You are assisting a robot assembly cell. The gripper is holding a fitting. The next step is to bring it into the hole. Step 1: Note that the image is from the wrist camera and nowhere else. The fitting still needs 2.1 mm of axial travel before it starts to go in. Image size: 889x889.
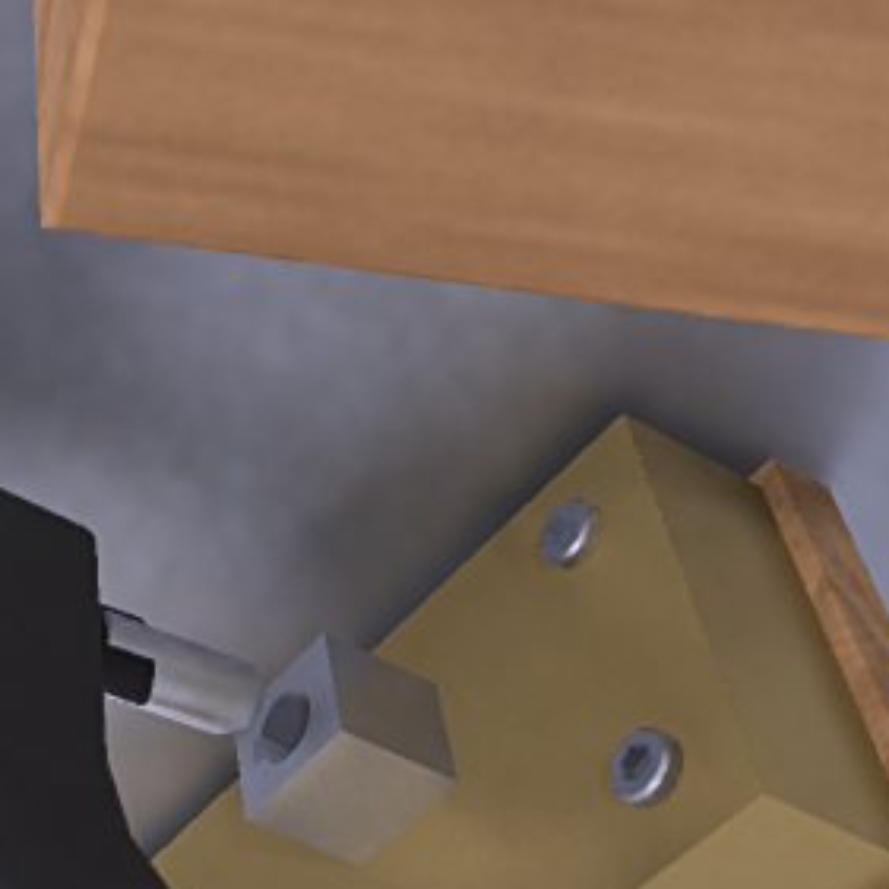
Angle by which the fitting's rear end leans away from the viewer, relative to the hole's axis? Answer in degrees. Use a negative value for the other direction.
4
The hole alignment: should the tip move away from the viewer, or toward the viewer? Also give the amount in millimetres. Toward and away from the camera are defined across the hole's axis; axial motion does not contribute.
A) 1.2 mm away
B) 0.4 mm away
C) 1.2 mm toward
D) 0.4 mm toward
C
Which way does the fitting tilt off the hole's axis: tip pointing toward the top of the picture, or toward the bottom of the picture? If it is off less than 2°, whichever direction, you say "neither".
Up
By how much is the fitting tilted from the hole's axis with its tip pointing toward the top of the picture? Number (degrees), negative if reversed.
4
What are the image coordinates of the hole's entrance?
[284, 725]
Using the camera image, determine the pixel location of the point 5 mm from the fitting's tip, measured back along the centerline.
[176, 673]
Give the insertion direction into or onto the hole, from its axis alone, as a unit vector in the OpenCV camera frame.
[0.87, 0.39, 0.32]
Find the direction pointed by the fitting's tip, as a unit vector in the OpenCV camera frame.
[0.91, 0.33, 0.26]
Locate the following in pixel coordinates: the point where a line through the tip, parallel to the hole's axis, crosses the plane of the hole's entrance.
[279, 712]
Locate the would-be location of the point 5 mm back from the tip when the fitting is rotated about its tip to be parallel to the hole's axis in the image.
[181, 669]
